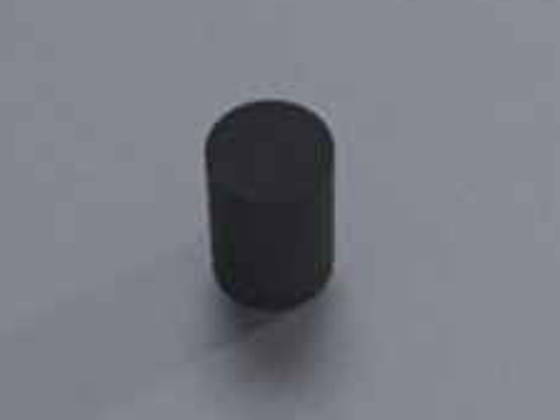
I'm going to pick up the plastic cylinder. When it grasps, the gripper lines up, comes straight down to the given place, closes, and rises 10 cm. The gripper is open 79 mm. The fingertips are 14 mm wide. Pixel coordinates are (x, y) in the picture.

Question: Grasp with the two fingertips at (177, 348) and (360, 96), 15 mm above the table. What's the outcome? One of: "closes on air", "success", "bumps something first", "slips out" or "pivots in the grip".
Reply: success
